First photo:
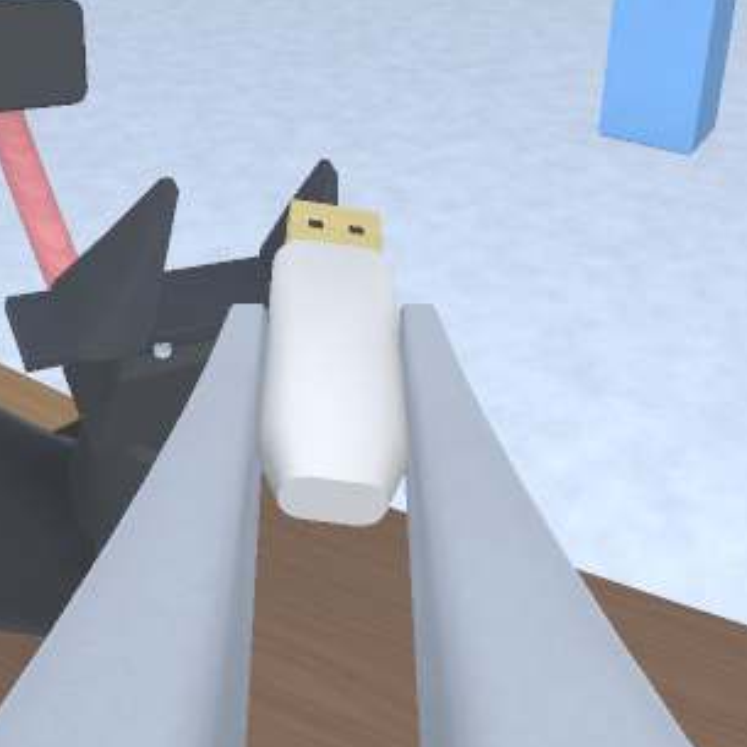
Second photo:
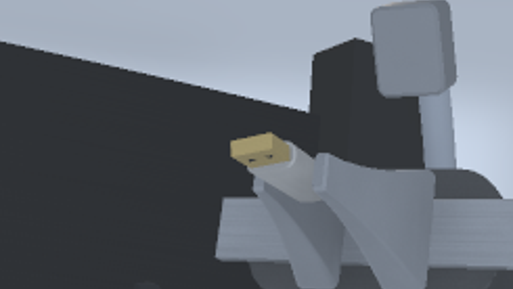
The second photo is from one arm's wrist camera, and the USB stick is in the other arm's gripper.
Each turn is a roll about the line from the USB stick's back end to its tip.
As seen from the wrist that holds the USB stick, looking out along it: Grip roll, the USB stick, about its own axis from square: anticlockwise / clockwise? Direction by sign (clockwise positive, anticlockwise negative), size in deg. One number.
10

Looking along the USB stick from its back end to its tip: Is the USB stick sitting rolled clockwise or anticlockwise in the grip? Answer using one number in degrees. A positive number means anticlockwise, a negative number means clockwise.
-10
